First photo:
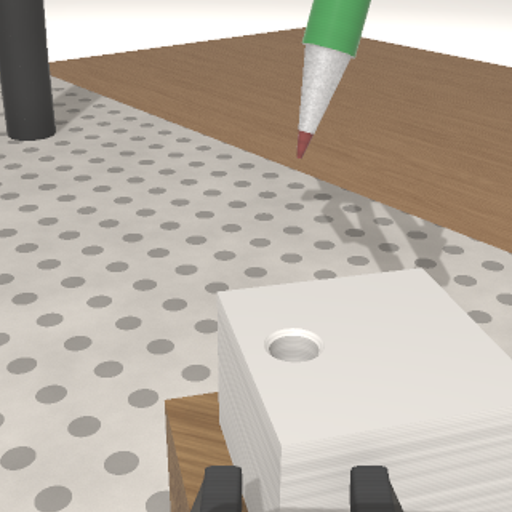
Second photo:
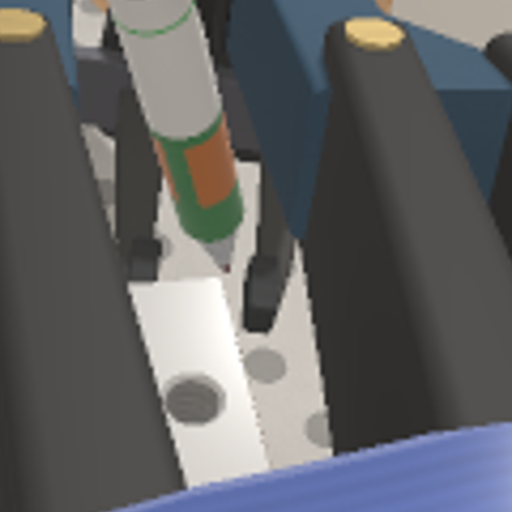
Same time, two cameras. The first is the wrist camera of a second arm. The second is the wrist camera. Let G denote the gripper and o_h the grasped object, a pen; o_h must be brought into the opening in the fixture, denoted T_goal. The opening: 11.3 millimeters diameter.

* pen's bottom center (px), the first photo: [298, 158]
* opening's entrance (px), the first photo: [294, 344]
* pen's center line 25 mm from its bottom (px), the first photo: [332, 34]
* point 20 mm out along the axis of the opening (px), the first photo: [296, 265]
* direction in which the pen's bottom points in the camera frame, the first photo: [-0.26, 0.95, 0.17]
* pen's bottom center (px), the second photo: [226, 271]
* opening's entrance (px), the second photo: [193, 399]
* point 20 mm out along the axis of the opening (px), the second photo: [207, 341]
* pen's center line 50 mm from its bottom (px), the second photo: [185, 119]
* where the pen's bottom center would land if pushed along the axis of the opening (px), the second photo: [193, 406]
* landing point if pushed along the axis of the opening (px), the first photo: [292, 340]
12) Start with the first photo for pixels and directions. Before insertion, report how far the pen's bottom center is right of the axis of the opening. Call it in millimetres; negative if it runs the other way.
0
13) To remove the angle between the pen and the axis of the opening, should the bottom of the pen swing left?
no
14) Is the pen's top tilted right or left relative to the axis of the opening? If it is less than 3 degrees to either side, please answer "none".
right
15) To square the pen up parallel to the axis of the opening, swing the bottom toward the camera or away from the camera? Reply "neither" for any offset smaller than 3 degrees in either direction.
away
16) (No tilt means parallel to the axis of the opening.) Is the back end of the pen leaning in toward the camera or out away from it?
away
